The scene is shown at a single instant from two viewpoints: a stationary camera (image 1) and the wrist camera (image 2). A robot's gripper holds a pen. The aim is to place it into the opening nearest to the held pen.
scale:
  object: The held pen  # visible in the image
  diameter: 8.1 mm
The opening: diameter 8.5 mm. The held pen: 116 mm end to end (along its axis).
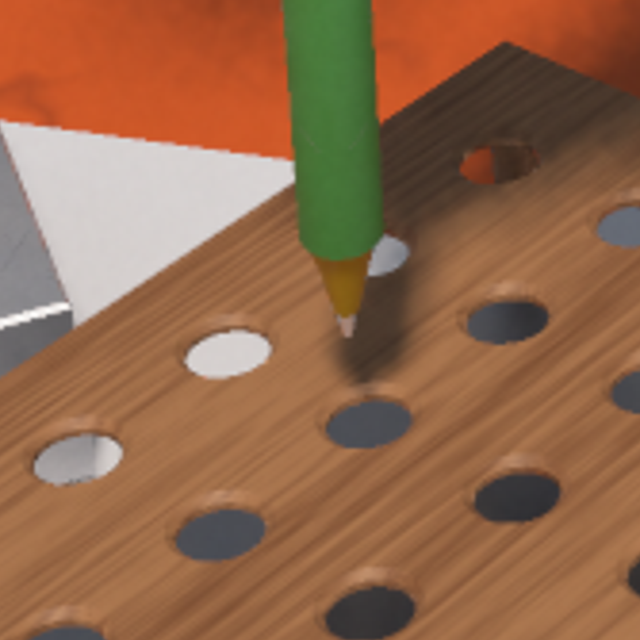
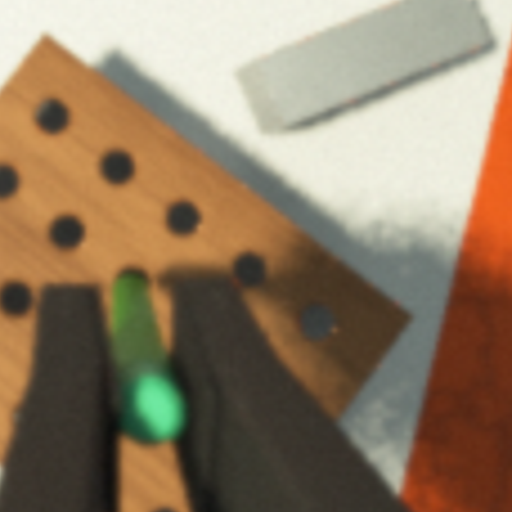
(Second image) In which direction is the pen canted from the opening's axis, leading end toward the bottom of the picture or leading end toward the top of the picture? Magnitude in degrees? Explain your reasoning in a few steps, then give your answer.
Leading end at (129, 285)
50 mm back along its center line: (134, 321)
If it were straight, that would be at (165, 304)
The difference has a component of 16.6 px toward the bottom of the picture
At about 5.69 px/mm, that's 16.6 / 5.69 = 2.9 mm
Its tail end leans asin(2.9 / 50) = 3° that way, so its leading end points toward the top of the picture
So: 3° up

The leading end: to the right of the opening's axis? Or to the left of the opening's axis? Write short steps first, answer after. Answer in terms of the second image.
Leading end at (129, 285), opening at (134, 284)
Gap along the axis ≈ 12.3 mm
Pushed straight in, it lands at (122, 282)
Its miss has a component of 11.8 px left
Scale that way ≈ 4.21 px/mm
Offset = 11.8 / 4.21 = 2.8 mm
So: Left

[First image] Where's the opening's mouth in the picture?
(368, 415)

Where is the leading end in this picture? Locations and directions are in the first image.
(347, 334)

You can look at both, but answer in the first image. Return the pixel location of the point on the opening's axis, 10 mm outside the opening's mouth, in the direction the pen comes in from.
(359, 335)

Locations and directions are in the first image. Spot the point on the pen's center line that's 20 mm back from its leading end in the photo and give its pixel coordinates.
(338, 182)

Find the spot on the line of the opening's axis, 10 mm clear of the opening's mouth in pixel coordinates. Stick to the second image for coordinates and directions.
(140, 287)

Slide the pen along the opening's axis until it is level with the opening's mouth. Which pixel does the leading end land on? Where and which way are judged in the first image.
(359, 433)

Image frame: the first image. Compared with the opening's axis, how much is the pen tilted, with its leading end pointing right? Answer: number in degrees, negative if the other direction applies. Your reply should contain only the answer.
-2

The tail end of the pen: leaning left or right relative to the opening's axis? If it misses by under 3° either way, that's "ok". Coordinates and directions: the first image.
ok
